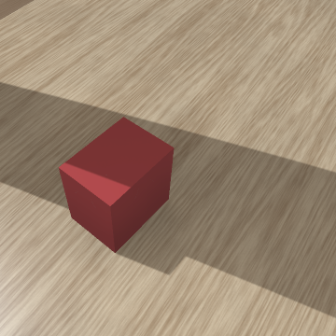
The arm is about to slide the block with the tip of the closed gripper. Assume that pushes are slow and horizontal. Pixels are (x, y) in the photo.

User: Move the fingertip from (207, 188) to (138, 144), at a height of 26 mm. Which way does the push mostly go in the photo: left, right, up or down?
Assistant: left

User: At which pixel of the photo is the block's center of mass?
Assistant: (119, 184)

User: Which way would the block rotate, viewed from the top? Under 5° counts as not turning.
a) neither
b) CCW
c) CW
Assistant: b
